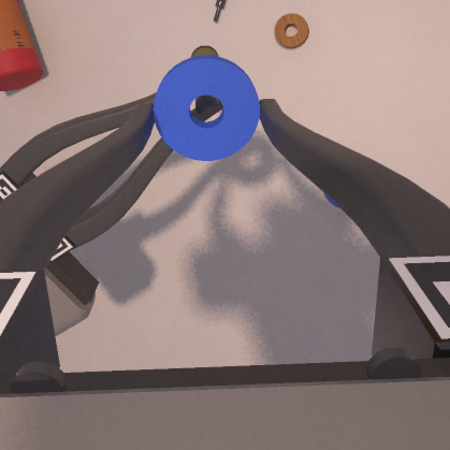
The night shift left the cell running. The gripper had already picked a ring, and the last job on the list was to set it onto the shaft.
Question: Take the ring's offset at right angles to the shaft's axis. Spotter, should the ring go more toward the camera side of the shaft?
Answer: No
